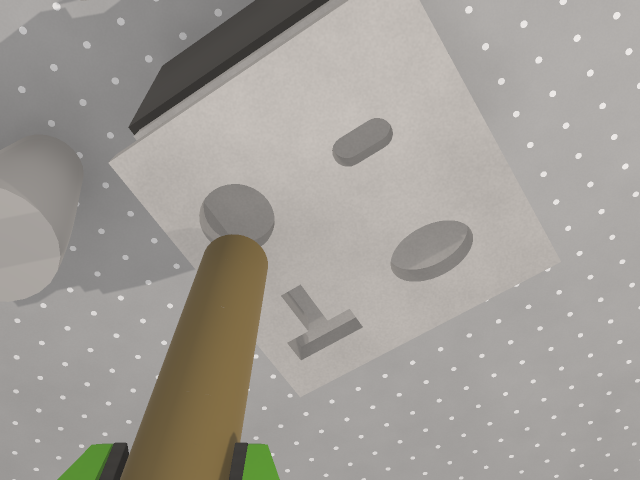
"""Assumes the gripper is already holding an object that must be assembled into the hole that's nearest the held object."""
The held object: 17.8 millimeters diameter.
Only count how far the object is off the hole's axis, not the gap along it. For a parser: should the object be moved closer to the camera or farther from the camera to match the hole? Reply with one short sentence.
It should be moved closer to the camera.

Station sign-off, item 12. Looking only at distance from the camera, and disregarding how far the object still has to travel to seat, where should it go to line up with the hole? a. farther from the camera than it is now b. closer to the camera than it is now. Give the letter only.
b

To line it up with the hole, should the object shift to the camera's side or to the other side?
the camera's side

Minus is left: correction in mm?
-3 mm
